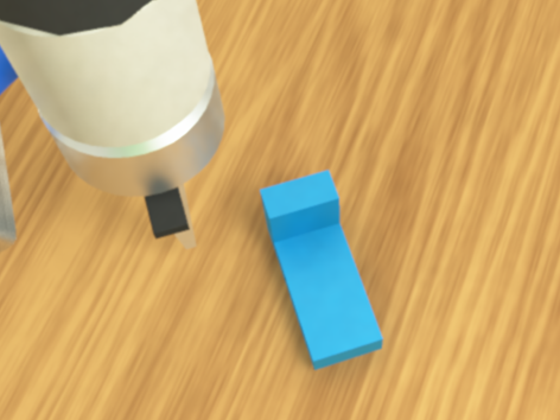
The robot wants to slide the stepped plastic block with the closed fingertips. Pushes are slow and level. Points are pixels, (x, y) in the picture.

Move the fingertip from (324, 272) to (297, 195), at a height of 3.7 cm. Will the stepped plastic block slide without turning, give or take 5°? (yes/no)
yes
